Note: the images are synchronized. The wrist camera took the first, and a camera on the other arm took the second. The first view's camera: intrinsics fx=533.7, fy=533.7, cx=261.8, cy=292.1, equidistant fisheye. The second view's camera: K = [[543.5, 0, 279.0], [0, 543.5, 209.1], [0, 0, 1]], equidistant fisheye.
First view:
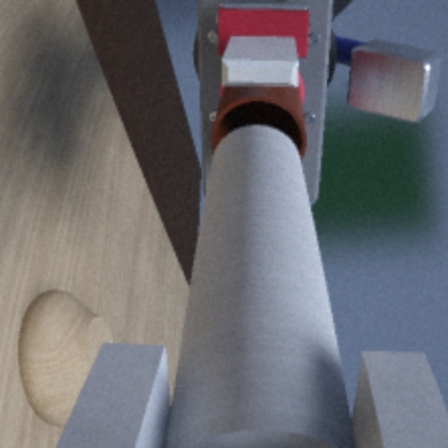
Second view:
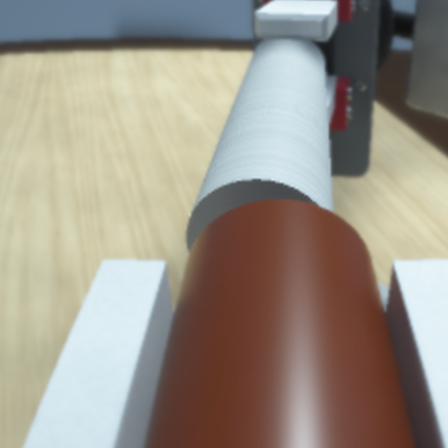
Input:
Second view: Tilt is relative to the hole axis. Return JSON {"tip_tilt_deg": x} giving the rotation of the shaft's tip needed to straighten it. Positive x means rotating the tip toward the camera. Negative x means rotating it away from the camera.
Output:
{"tip_tilt_deg": 2}

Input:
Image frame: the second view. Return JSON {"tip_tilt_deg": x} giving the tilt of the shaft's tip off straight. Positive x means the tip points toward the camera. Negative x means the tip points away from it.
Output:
{"tip_tilt_deg": -2}

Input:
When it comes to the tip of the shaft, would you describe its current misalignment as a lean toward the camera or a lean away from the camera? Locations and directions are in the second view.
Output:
Away

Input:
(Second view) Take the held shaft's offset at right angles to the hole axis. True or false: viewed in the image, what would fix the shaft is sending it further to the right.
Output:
True

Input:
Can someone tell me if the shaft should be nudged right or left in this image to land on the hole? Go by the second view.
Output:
It should be nudged right.

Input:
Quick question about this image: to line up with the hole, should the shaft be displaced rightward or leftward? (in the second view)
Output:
It should be displaced rightward.

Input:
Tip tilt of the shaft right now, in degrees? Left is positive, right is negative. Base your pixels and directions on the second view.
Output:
+3°

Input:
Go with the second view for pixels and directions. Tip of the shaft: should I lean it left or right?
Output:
Right.
